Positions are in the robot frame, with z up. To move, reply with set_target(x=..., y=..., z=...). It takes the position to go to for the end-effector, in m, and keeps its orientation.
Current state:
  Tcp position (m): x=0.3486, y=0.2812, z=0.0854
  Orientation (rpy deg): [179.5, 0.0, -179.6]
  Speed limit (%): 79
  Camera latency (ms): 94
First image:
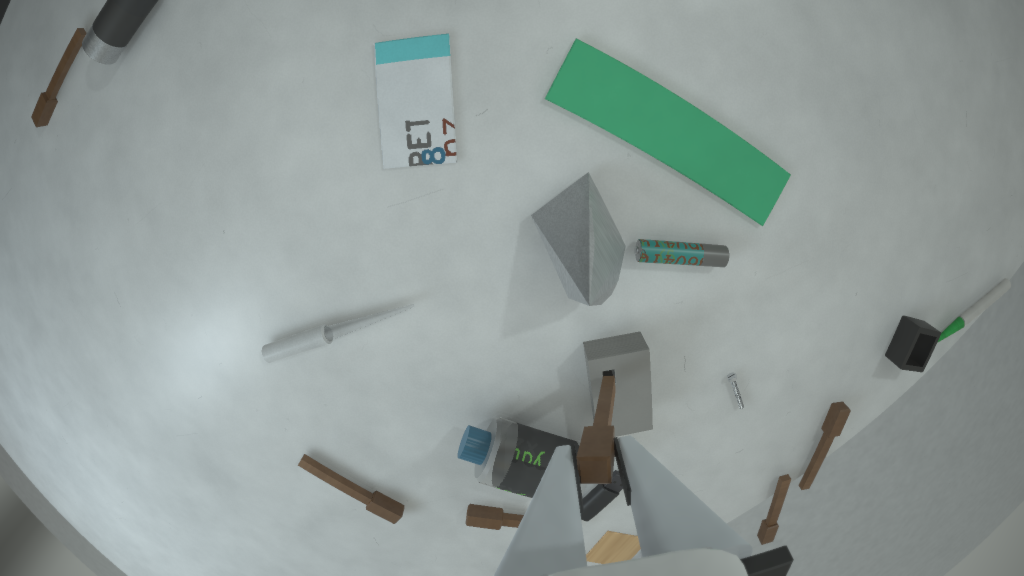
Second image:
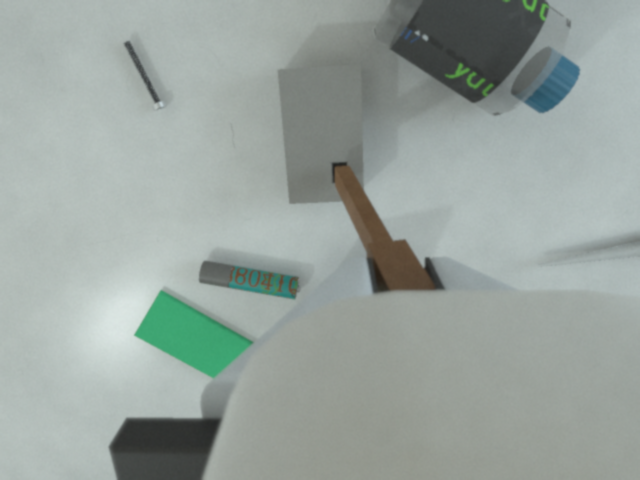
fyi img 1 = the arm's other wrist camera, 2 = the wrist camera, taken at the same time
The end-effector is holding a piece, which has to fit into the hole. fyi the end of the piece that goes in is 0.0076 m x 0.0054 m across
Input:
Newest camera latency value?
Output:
94 ms
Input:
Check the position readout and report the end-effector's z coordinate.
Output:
0.0854
